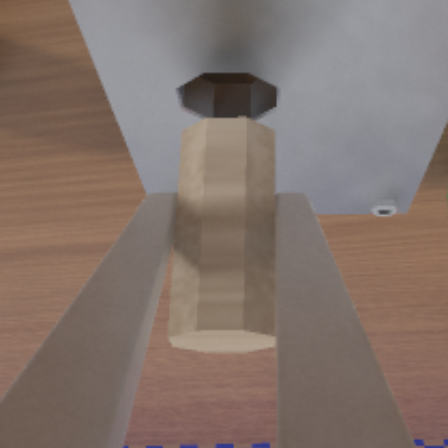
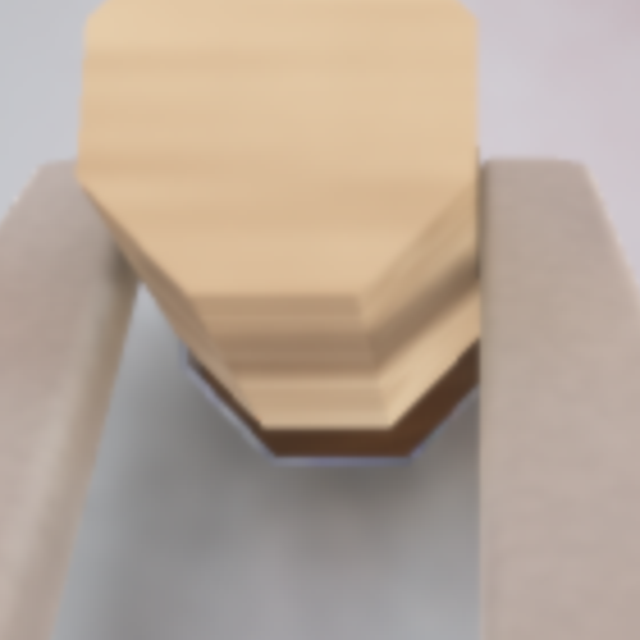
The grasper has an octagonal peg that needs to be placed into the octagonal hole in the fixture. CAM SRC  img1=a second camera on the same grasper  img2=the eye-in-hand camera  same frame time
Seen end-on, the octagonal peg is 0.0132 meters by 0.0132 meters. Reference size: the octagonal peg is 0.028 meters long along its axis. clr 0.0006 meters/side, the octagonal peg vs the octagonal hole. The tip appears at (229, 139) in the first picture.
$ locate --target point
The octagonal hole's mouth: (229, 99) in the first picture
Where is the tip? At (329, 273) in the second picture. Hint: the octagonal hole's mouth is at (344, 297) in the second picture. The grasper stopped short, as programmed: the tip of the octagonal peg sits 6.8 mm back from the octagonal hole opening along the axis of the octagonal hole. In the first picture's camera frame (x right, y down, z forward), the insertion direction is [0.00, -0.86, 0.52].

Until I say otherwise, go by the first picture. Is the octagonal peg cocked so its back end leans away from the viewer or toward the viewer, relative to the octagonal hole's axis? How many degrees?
0 degrees
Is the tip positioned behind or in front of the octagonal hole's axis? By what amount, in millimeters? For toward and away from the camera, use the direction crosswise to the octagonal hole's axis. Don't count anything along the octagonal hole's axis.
In front, 0.3 mm
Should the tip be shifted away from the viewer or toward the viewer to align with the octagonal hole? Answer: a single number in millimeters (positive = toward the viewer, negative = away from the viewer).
-0.3
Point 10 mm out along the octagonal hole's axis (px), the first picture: (226, 159)
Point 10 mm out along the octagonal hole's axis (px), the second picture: (332, 251)
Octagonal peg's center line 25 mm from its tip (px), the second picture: (286, 123)
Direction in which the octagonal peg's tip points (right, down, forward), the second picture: [0.01, 0.39, 0.92]
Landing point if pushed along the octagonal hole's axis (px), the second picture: (338, 303)
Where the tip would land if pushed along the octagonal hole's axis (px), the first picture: (230, 98)
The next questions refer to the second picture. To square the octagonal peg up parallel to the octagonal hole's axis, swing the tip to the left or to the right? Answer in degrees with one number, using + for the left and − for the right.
0
